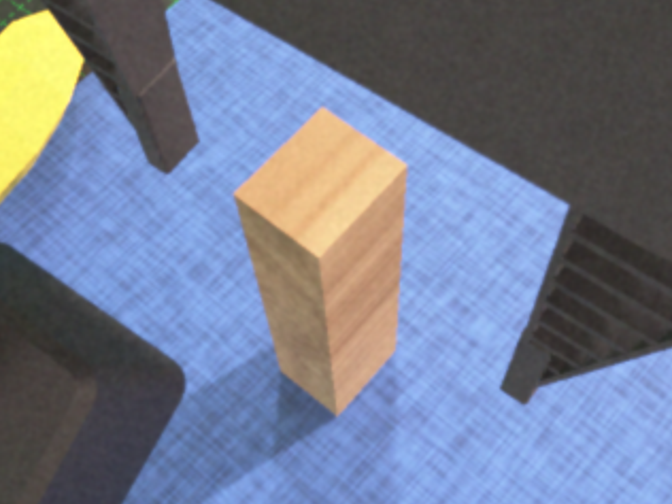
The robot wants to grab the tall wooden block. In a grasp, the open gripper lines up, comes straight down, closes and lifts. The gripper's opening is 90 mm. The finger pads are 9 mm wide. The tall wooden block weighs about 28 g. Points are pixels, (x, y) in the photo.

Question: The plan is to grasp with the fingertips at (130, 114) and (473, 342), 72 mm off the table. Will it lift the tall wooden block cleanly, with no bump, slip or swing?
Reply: Yes
